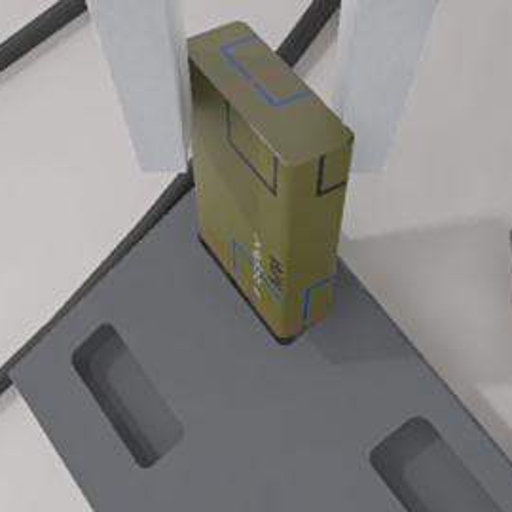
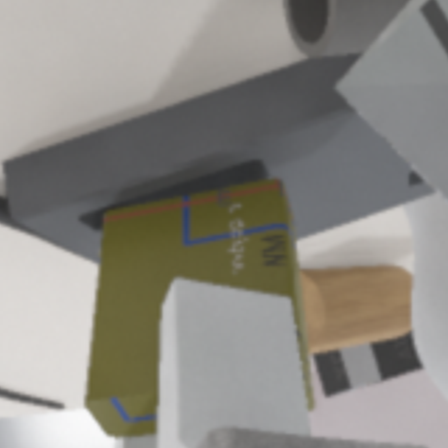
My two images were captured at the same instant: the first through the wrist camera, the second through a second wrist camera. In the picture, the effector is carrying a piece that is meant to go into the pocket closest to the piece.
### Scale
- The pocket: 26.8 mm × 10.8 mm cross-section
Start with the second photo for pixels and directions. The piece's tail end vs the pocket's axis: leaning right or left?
Left
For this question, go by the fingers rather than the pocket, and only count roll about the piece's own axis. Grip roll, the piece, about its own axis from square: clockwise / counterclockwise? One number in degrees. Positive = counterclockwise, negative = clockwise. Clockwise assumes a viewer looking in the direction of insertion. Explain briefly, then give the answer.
Across its leading end, its midline runs from (112, 233) to (288, 199)
Square in the fingers, that would run from (109, 199) to (284, 234)
So it's rolled about 32° counterclockwise
So: +32
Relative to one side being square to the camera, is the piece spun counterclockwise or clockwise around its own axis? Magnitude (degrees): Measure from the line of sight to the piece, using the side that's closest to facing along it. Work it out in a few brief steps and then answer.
Across its leading end, its midline runs from (112, 233) to (288, 199)
Square to the camera, that would run from (107, 217) to (290, 216)
So it's rolled about 15° counterclockwise
So: 15° counterclockwise
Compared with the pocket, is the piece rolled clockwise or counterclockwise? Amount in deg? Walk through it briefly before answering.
Across its leading end, its midline runs from (112, 233) to (288, 199)
Matched to the pocket, that would run from (113, 235) to (288, 198)
So it's rolled about 1° clockwise
So: 1° clockwise
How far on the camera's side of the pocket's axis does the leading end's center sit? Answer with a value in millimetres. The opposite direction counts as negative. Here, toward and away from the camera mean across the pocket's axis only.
+0.6
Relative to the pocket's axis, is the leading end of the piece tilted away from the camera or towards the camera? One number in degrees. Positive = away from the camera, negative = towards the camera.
+29
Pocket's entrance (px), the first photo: (261, 268)
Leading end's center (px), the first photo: (262, 271)
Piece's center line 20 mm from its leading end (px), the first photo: (263, 164)
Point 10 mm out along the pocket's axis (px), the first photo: (237, 247)
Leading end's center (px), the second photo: (198, 217)
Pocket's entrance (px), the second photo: (175, 197)
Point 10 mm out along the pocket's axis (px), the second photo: (193, 265)
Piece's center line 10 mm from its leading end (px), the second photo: (199, 273)
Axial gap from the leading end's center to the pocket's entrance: 3.9 mm
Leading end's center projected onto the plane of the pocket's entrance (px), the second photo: (191, 192)
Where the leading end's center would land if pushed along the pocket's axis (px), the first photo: (270, 279)
